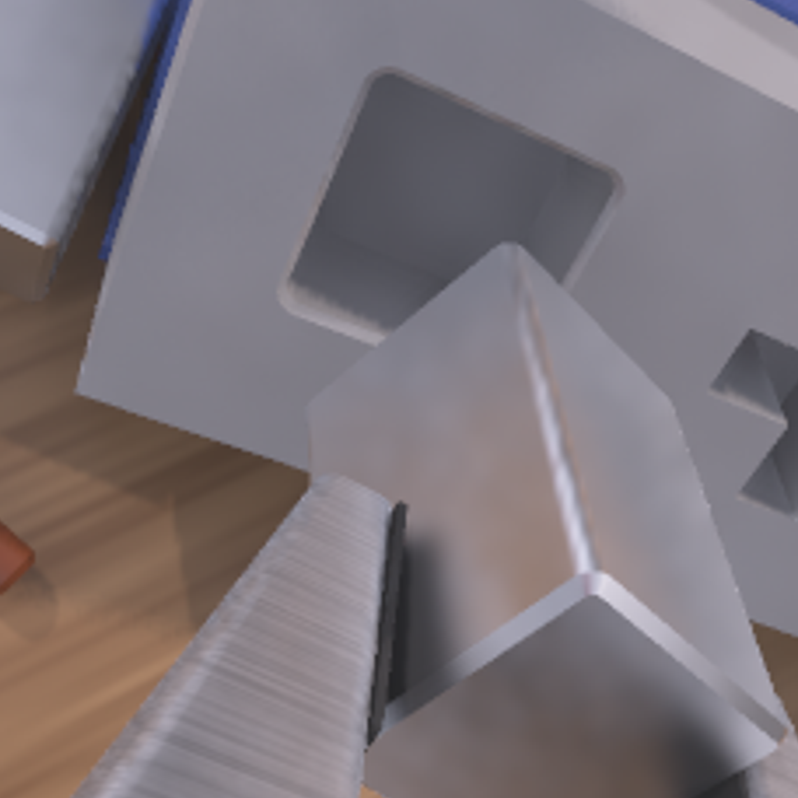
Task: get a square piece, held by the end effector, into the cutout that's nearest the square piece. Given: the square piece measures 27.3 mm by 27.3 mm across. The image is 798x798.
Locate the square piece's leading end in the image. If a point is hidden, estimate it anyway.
(492,403)
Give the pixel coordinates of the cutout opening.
(448,243)
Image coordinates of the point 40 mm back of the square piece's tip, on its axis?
(551,698)
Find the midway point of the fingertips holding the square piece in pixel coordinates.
(546,617)
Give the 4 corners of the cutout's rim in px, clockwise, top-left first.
(379,70), (622,183), (505,387), (281,301)
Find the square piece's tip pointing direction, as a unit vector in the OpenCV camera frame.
[-0.14, -0.72, 0.68]
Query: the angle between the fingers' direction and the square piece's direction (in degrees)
9°
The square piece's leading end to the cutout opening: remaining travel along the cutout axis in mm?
19.6 mm
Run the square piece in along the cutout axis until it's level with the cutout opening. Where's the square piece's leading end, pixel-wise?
(479,303)
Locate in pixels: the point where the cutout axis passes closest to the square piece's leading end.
(458,341)
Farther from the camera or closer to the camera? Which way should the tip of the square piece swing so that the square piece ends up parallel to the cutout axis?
farther
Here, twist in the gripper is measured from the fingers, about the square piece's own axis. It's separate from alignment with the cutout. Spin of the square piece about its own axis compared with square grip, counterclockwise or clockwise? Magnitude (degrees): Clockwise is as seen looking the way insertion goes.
clockwise, 18°
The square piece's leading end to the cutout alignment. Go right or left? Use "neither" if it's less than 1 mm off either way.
left
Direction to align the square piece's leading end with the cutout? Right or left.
left
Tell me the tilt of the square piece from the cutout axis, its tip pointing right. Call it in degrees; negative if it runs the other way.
-3
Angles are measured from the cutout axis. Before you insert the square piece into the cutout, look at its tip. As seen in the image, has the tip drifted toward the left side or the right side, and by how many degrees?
The left side, 3 degrees
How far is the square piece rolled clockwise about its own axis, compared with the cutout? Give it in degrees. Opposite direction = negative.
23
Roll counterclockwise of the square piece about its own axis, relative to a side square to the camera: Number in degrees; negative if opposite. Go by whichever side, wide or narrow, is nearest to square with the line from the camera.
31
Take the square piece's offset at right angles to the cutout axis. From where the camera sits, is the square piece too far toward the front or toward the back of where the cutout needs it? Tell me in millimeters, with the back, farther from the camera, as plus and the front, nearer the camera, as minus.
+7.5 mm
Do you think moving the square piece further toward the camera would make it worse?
No
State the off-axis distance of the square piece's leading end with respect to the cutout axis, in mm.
8.0 mm
